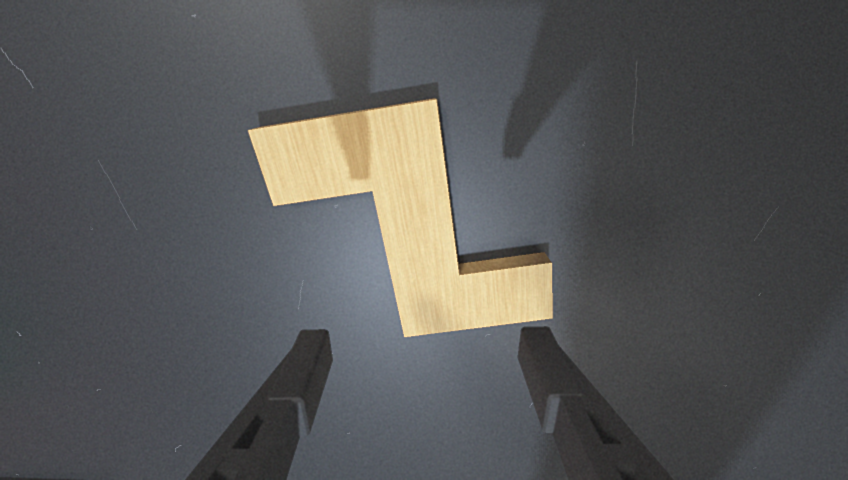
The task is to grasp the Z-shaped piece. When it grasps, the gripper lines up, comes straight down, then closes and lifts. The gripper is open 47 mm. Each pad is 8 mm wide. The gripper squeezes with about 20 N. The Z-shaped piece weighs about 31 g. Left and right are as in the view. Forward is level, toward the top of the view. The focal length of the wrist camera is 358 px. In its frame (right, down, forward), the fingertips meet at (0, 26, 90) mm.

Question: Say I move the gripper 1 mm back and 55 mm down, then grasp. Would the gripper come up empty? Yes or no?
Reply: Yes

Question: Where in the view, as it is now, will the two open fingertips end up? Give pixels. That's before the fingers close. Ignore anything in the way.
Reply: (362, 252) and (482, 250)

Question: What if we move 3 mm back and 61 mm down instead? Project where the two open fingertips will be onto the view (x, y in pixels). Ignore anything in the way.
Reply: (366, 250) and (481, 248)

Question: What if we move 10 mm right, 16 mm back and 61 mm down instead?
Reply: (391, 279) and (502, 277)

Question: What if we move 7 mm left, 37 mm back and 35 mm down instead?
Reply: (345, 360) and (467, 358)

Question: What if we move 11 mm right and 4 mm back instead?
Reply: (375, 357) and (559, 355)
